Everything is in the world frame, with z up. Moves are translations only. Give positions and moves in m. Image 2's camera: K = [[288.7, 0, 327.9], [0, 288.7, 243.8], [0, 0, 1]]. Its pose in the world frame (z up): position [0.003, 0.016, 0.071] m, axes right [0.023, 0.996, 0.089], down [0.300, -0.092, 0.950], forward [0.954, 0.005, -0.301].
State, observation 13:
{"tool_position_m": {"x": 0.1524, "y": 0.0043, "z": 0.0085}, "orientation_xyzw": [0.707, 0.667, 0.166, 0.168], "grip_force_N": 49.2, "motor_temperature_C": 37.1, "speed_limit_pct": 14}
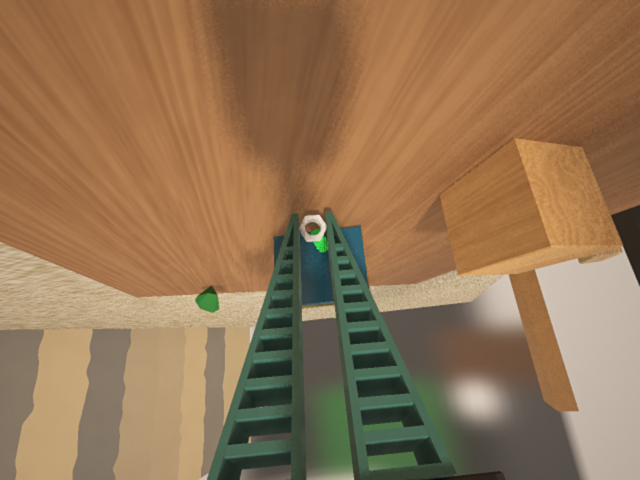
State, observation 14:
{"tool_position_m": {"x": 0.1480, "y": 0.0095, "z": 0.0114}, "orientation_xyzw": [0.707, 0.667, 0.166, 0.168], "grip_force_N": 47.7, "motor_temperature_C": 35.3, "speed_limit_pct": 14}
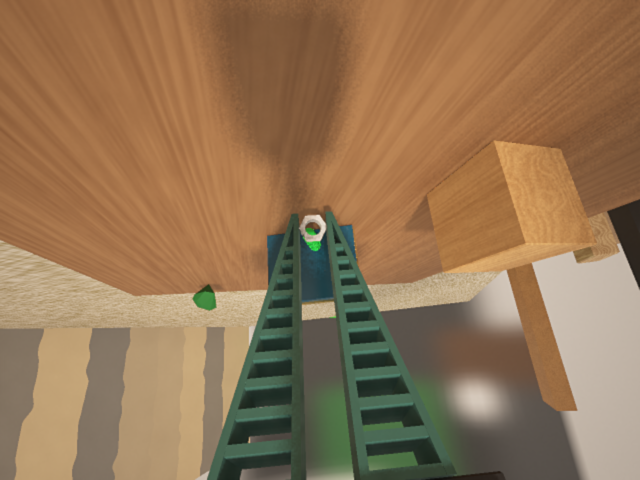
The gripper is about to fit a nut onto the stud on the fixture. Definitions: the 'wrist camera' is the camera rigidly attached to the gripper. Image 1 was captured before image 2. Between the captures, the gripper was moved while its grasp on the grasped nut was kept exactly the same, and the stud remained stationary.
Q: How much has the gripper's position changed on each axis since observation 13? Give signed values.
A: {"x": -0.0044, "y": 0.0052, "z": 0.0029}

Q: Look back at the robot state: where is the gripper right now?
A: {"x": 0.1480, "y": 0.0095, "z": 0.0114}
